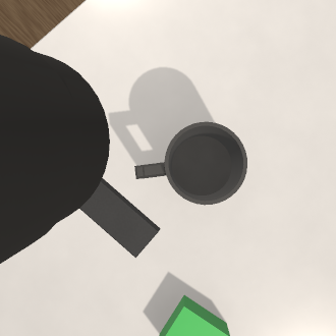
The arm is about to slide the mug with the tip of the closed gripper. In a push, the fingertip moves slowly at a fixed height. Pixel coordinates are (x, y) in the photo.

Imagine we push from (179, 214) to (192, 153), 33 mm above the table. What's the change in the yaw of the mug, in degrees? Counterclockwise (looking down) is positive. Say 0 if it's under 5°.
-19
